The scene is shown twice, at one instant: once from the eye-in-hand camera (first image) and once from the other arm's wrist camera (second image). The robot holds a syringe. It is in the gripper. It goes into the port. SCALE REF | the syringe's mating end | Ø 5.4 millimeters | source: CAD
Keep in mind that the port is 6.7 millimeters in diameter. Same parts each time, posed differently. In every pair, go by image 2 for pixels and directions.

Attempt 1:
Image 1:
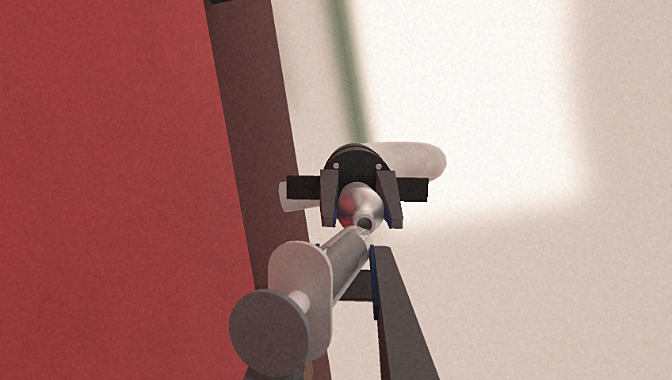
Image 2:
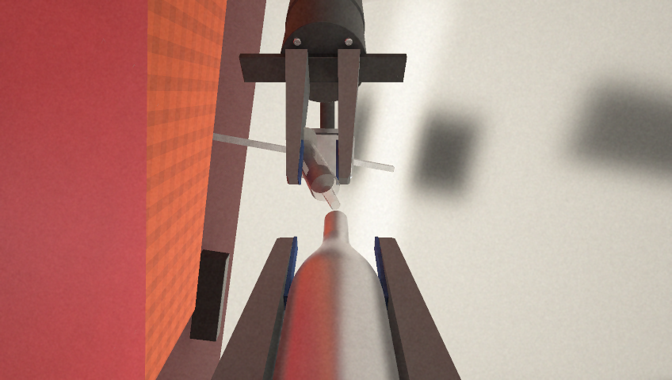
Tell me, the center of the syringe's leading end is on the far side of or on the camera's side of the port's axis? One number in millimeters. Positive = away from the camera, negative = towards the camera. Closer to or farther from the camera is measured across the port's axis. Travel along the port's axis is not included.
-2
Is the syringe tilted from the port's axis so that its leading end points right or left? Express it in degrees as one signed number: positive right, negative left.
16
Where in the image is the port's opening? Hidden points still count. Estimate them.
[335, 220]
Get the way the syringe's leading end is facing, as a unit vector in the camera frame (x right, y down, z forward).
[0.27, 0.44, -0.86]

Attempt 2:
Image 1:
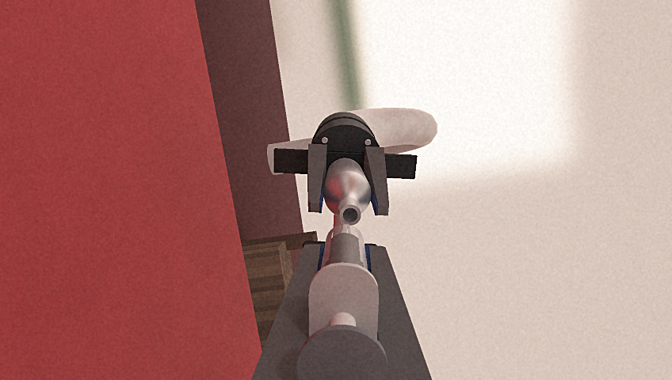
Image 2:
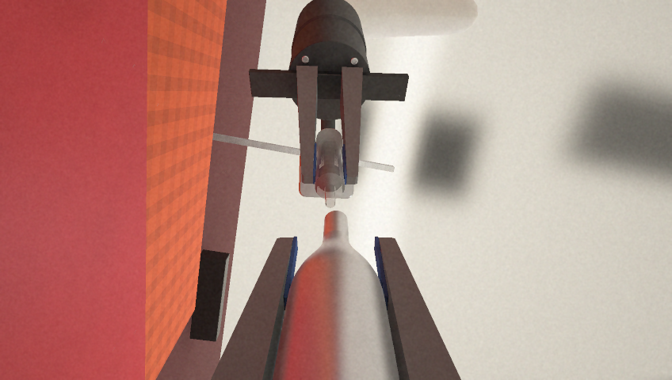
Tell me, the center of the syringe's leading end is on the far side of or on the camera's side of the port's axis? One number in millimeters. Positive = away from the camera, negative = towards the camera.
-3
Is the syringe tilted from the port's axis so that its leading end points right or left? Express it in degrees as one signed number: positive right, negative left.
2
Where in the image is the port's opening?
[335, 220]
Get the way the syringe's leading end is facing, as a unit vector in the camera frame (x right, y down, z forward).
[0.03, 0.43, -0.90]

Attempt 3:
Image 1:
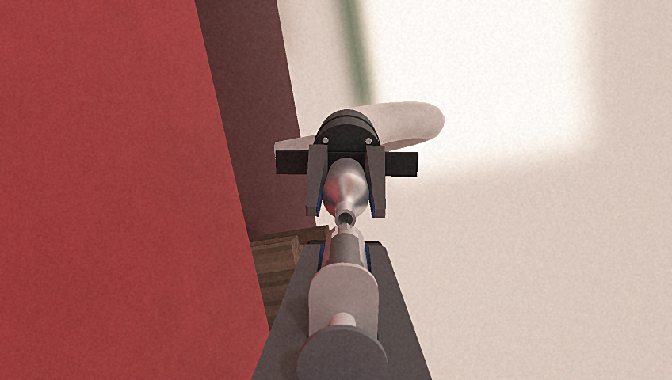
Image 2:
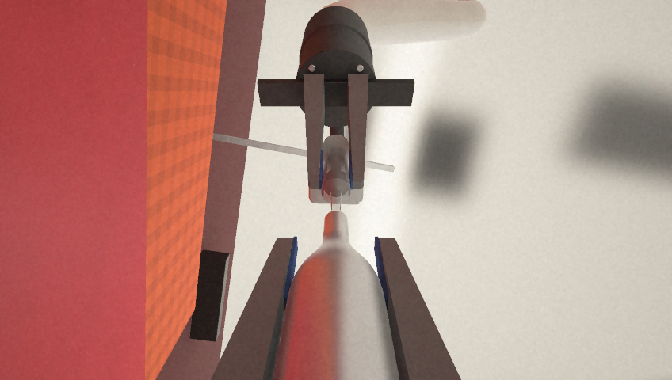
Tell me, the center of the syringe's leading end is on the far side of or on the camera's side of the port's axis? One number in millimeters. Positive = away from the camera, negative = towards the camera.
0
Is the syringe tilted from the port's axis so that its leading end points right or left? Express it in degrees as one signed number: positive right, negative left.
0
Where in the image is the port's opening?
[335, 220]
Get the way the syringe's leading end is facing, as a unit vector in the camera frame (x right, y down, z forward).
[0.00, 0.41, -0.91]
